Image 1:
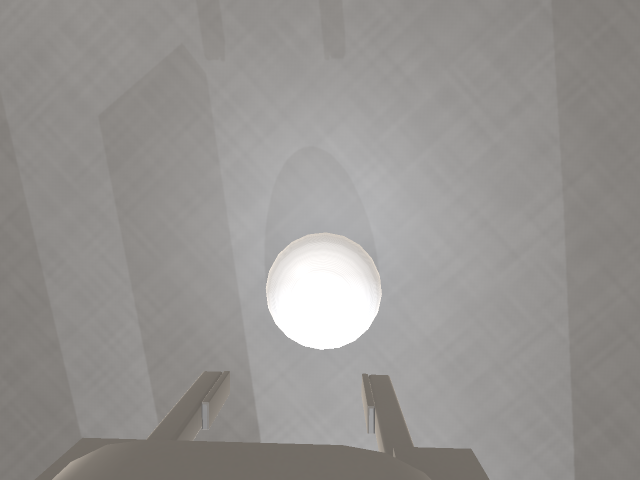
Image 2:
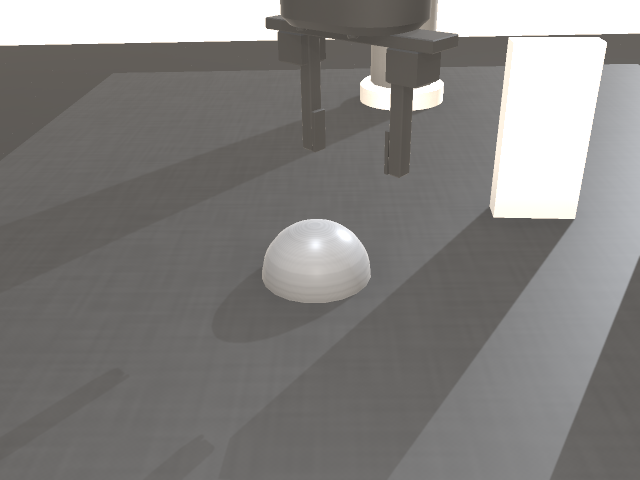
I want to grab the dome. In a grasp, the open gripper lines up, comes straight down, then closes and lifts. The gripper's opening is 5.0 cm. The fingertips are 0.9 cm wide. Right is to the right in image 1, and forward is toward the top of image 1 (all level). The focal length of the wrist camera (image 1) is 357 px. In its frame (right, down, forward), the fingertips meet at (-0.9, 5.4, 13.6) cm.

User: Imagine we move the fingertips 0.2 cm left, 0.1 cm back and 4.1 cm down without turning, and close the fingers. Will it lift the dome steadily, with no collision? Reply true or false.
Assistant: false
